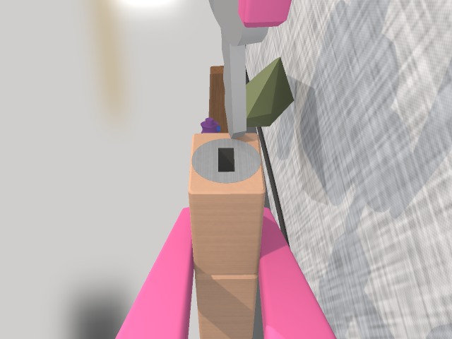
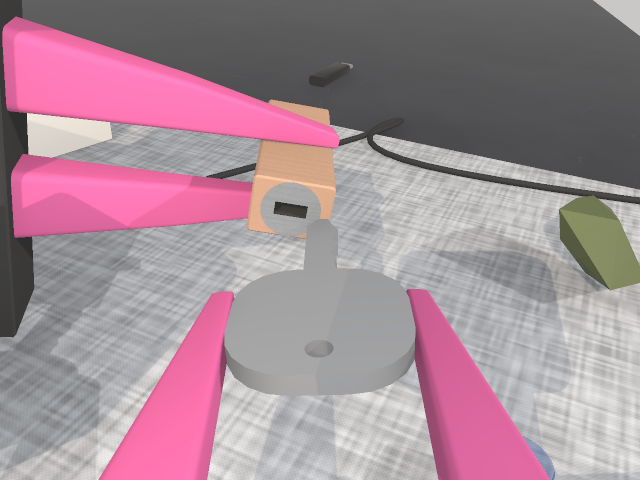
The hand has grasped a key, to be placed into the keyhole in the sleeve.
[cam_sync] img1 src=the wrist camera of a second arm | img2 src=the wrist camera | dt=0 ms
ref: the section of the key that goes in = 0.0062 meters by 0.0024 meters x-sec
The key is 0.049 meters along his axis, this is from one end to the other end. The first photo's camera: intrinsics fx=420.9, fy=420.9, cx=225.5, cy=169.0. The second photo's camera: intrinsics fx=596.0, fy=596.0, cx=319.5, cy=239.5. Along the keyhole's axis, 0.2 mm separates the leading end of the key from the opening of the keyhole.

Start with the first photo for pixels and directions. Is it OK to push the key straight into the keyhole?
Not yet. Tilt the key's rear end 3 degrees to the right and 3 degrees further from the camera, pivoting on its tip. Turn it 13 degrees clockwise, as seen from its rear end. Shift the key 2 mm to the left and 7 mm nearer to the camera. Then push it straight in.
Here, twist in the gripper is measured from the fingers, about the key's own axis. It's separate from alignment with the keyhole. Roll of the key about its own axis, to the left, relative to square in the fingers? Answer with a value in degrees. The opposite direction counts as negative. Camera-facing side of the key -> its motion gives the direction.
-2
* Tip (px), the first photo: [236, 134]
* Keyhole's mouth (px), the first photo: [226, 159]
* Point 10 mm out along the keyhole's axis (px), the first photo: [226, 111]
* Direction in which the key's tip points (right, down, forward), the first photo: [0.05, 0.72, 0.69]
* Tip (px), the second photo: [323, 224]
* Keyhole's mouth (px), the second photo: [290, 210]
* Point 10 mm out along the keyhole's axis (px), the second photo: [289, 234]
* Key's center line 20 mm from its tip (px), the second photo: [321, 273]
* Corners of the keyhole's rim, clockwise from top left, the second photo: [275, 201], [308, 206], [305, 218], [273, 213]
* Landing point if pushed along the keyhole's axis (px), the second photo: [323, 223]
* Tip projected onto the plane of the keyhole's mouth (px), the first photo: [235, 135]
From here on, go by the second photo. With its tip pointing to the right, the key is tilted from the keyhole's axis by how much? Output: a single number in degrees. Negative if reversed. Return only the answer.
2
